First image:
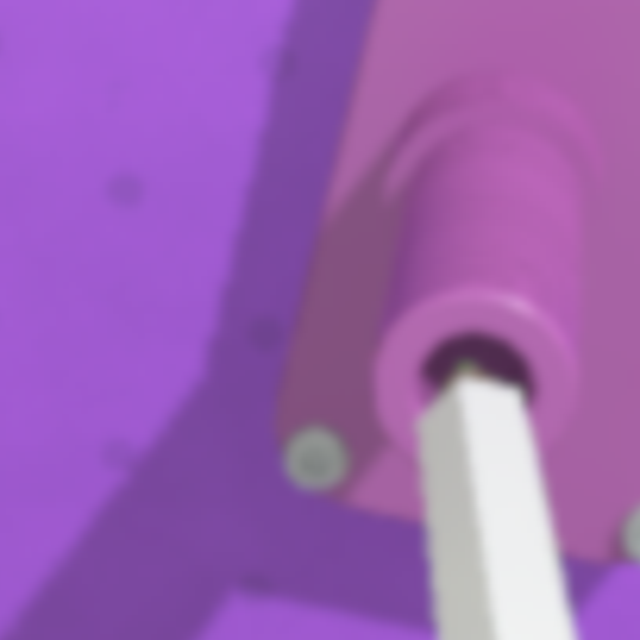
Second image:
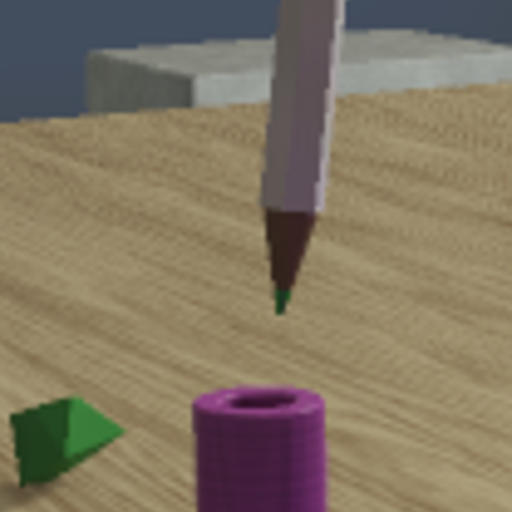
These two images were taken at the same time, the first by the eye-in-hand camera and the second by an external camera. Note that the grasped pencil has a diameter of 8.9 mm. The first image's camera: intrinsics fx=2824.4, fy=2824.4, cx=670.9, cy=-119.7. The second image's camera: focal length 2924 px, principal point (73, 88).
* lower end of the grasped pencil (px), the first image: (465, 368)
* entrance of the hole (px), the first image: (473, 389)
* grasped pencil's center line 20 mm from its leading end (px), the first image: (480, 460)
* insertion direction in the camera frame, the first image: [-0.02, -0.26, 0.97]
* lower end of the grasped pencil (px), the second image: (280, 315)
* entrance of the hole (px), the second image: (258, 399)
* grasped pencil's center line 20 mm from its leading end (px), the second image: (295, 165)
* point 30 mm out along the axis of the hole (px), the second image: (250, 171)
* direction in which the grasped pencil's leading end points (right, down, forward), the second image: [-0.10, 0.99, 0.09]
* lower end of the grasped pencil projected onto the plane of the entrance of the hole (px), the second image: (282, 389)
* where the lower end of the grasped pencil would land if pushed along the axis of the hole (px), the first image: (471, 317)
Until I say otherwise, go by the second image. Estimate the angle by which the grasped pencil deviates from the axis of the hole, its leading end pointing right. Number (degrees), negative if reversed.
-7.7
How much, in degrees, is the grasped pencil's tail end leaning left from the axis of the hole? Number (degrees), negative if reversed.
-7.7
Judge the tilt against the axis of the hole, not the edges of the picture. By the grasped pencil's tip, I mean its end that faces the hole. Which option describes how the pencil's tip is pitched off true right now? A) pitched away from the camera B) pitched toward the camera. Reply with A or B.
B
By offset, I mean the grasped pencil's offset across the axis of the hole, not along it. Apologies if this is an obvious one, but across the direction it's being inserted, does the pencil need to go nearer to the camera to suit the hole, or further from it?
nearer
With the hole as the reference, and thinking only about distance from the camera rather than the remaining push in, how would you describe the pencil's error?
Further from the camera than the target
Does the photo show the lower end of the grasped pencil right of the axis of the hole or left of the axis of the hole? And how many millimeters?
3.2 mm right
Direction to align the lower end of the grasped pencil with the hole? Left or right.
left
